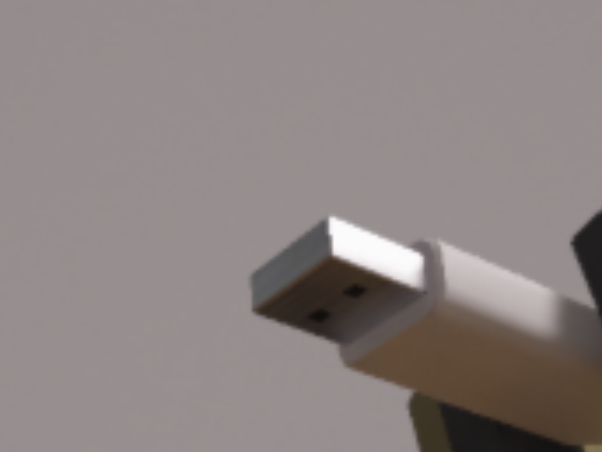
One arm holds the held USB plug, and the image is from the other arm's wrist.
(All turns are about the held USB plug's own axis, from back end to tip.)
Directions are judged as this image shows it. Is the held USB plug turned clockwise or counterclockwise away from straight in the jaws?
clockwise

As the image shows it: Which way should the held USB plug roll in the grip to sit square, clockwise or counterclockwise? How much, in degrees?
16° counterclockwise

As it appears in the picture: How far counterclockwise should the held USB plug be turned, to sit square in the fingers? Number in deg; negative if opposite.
16

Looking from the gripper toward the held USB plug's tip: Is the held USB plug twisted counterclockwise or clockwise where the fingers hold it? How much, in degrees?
16° counterclockwise
